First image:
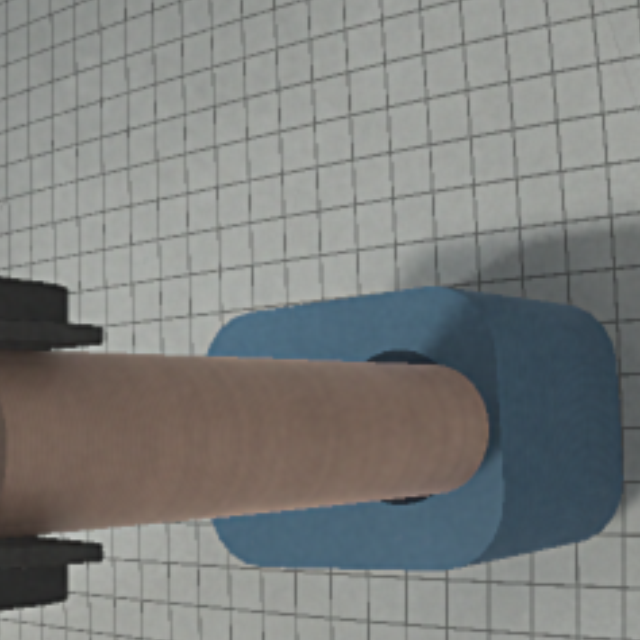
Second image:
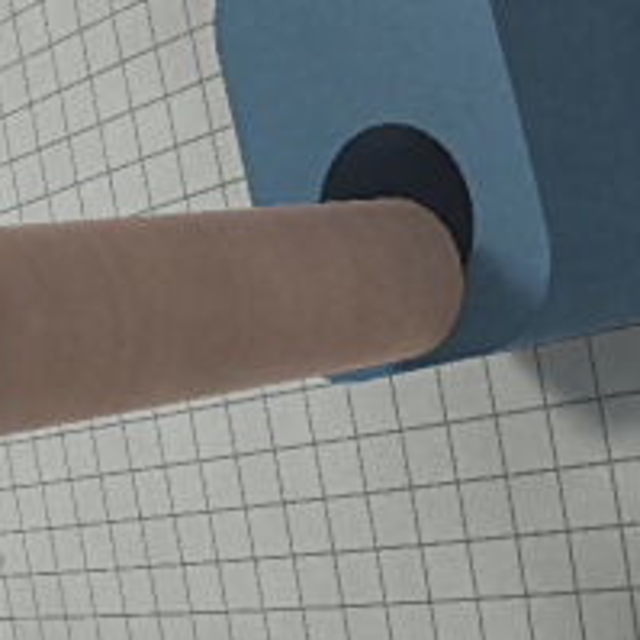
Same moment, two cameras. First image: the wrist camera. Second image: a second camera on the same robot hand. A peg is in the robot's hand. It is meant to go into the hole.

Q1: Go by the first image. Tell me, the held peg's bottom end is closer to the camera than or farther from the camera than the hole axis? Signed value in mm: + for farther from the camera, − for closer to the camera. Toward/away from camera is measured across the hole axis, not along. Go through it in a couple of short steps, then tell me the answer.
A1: The first image: leading end at [432, 429], hole at [398, 427]
The second image: leading end at [396, 278], hole at [393, 221]
Let g be the gap along the axis, d the offset away from the first image's camera, and s the offset downward in the first image
s ≈ 0.6 mm
In the first image it looks -5.5 mm out along the axis: 0.56 g + 0.83 d = -5.5
In the second image it looks 7.3 mm across the axis (down is positive): -0.99 d + 0.15 s = 7.3
Solving: g = 1.0 mm, d = -7.3 mm
=> -7.3
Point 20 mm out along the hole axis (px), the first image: [323, 429]
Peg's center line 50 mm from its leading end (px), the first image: [220, 436]
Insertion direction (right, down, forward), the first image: [0.70, -0.01, 0.72]
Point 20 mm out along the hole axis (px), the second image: [292, 230]
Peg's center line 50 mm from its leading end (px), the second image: [108, 316]
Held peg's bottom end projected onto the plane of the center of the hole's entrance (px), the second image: [401, 278]
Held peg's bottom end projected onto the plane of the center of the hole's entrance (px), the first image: [436, 429]

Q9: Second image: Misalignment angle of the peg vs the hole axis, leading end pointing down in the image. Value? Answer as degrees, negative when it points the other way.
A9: 0
